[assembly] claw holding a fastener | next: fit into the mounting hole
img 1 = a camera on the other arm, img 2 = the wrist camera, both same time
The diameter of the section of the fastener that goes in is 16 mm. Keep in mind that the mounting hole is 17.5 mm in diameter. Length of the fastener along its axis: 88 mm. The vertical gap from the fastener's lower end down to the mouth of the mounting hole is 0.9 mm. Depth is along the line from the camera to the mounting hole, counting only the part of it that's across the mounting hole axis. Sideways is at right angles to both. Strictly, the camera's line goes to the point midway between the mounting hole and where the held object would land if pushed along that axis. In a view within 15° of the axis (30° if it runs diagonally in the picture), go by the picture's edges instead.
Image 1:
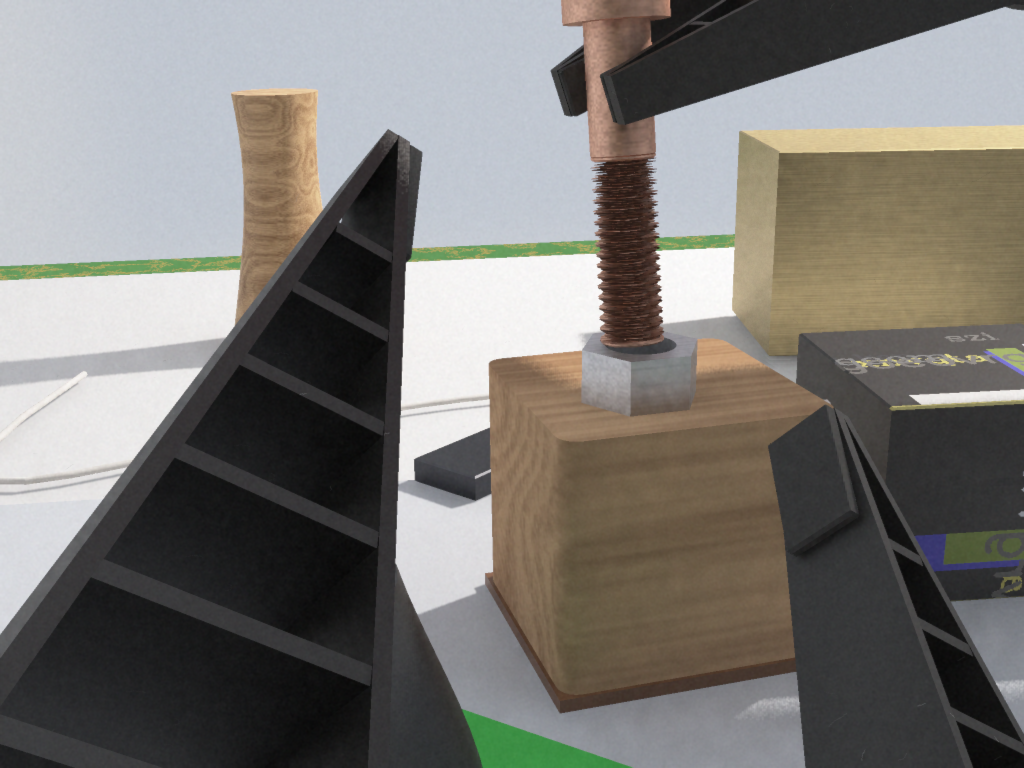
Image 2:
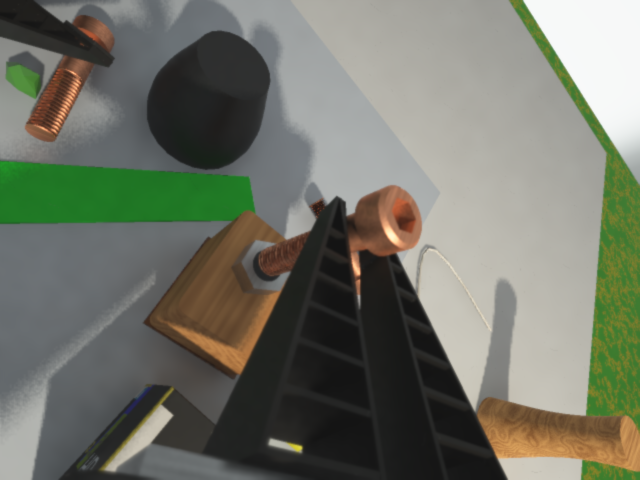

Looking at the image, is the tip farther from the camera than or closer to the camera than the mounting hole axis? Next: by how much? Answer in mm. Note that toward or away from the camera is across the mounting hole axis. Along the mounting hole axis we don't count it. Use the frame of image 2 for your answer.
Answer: 1.8 mm farther
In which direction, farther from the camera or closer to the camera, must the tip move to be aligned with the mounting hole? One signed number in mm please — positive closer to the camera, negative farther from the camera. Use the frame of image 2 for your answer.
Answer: 1.8
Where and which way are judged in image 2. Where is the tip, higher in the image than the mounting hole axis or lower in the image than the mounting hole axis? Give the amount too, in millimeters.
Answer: 1.1 mm higher
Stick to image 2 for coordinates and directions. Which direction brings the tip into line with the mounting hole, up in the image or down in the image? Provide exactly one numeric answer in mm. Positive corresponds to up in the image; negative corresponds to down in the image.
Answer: -1.1
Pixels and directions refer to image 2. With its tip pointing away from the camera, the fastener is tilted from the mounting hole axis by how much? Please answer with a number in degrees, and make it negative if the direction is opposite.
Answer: -4
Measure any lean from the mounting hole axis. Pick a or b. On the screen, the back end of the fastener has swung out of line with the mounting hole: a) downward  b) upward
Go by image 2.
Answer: a
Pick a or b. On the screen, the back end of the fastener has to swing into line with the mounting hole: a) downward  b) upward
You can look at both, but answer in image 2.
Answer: b
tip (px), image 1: (632, 341)
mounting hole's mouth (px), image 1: (640, 344)
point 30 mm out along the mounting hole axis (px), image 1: (642, 222)
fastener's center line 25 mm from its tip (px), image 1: (627, 239)
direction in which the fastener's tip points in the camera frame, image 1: [0.07, 0.97, 0.22]
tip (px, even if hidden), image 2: (270, 261)
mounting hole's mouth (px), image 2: (267, 265)
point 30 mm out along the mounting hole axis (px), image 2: (297, 251)
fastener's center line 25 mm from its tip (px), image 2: (298, 252)
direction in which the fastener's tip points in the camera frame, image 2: [-0.65, 0.23, 0.72]
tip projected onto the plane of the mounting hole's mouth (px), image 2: (269, 262)
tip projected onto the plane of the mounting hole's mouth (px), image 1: (632, 345)
